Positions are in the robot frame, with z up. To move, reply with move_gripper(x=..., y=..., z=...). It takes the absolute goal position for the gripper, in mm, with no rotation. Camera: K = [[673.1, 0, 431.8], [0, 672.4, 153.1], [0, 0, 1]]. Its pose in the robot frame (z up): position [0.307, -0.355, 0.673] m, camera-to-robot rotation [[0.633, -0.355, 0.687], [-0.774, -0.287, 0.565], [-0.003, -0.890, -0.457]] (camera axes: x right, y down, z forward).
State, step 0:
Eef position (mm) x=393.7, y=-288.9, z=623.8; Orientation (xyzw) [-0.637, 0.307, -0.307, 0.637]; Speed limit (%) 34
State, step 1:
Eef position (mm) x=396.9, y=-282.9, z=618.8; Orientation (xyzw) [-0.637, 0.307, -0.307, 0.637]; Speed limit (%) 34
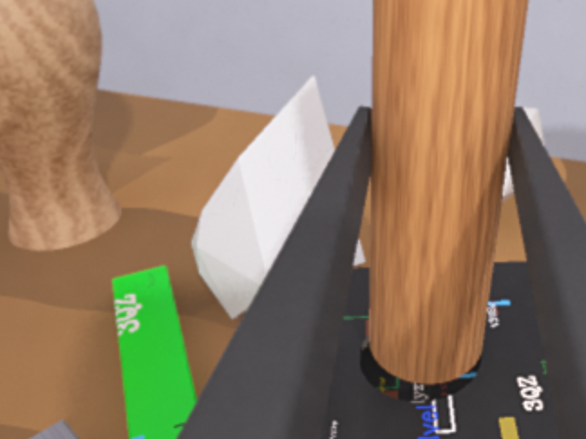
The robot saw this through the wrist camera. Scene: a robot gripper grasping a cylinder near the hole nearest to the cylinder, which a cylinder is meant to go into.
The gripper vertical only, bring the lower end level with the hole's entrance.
move_gripper(x=396.9, y=-282.9, z=615.2)
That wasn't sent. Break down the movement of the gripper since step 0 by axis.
x=3.2, y=6.0, z=-5.0
